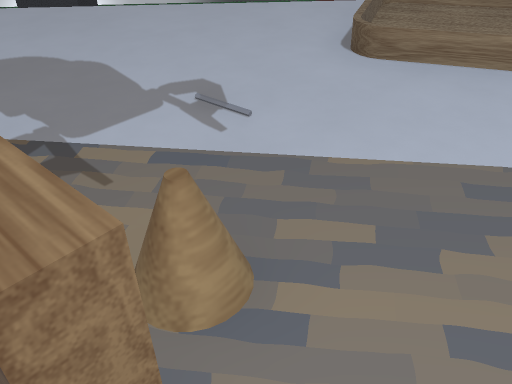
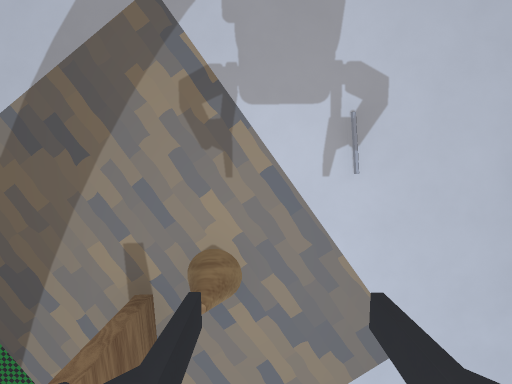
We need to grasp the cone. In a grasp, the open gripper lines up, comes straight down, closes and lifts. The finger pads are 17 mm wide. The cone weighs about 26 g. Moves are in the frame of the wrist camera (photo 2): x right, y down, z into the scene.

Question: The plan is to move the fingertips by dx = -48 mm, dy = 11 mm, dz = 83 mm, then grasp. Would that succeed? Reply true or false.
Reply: false

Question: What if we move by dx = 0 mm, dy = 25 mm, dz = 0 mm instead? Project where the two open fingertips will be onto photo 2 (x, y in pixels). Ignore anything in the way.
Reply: (201, 367) and (369, 369)

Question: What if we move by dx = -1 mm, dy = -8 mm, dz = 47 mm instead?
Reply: (217, 260) and (332, 260)

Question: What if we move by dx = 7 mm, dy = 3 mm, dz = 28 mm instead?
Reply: (225, 290) and (357, 291)

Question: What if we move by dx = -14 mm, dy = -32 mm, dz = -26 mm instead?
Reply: (139, 252) and (365, 252)
